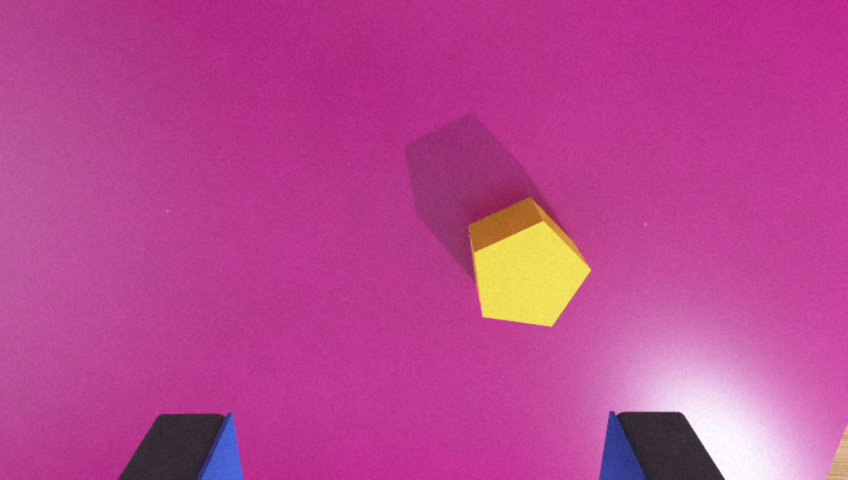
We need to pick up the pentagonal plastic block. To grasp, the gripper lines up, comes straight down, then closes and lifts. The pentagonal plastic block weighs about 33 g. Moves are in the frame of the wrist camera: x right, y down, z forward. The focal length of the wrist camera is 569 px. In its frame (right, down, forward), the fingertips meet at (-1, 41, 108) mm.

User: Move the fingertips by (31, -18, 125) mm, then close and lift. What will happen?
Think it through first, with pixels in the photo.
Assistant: Open fingertips: (413, 295) and (581, 295)
Their height above the table: 15 mm
Way in: clear.
The fingers overlap it by 13 mm from their tips.
Width at the pads: 36 mm
Once gripped, the pads press on it about 20° from head-on.
Weight: about 33 g
Center of mass: (522, 263), 13 mm horizontally from the middle of where it's gripped
The pads can hold that.
Answer: It's held firmly, and lifts cleanly.

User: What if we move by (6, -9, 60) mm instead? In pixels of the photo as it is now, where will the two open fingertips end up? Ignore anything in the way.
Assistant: (324, 346) and (558, 346)

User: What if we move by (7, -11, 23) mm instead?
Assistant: (301, 370) and (601, 368)
